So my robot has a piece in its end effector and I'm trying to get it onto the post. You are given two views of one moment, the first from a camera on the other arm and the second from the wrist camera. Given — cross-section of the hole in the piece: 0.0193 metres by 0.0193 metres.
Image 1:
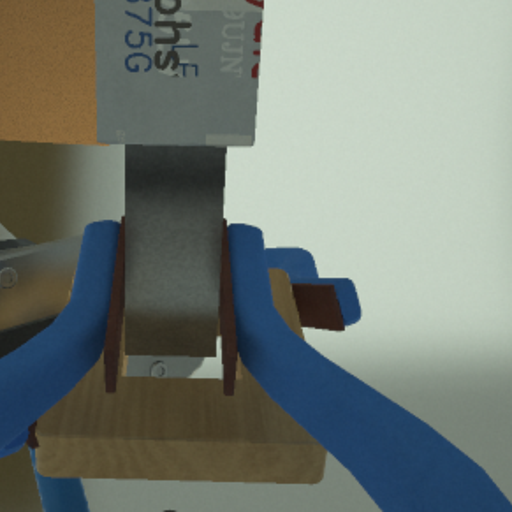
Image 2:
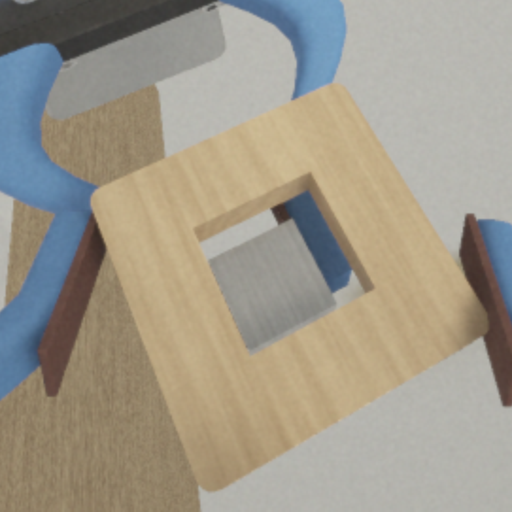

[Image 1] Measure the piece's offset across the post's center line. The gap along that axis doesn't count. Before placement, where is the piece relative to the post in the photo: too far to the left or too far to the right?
It's too far to the right.
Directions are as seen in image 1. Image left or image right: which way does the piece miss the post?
Image right
